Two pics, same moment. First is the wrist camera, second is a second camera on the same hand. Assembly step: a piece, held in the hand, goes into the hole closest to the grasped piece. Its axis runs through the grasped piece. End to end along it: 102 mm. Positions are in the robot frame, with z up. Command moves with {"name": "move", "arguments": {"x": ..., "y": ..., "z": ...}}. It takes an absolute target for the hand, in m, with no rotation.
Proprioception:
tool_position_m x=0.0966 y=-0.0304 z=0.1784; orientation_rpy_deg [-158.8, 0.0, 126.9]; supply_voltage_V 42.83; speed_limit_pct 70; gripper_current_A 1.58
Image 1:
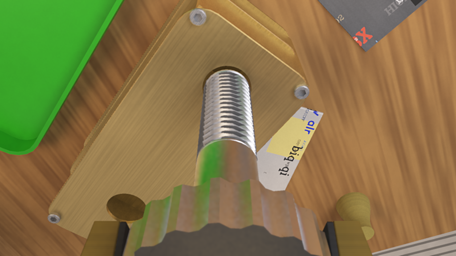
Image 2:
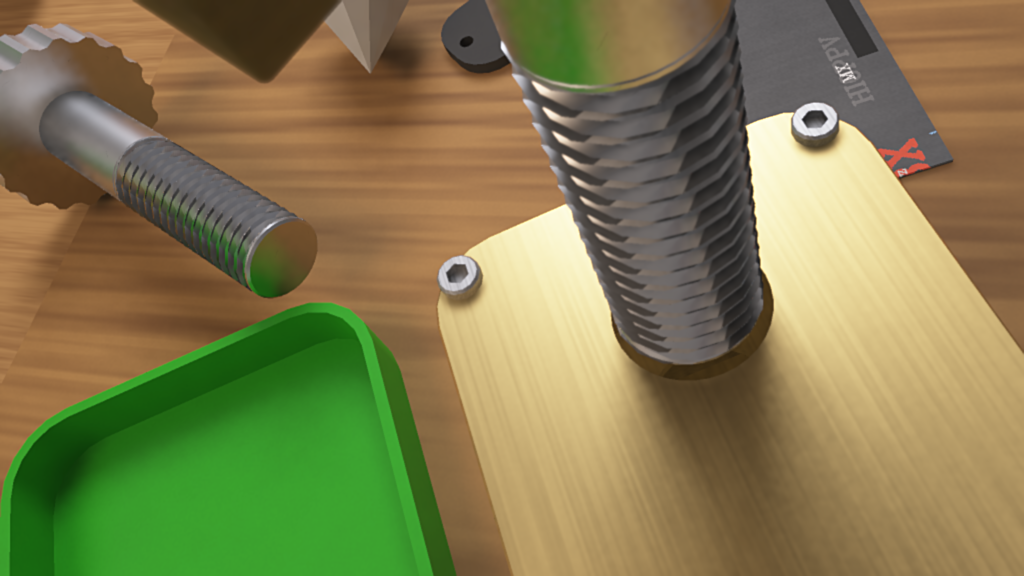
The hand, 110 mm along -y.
{"name": "move", "arguments": {"x": 0.0966, "y": -0.1404, "z": 0.1784}}
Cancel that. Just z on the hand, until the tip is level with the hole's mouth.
{"name": "move", "arguments": {"x": 0.0966, "y": -0.0304, "z": 0.1768}}
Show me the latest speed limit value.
70%
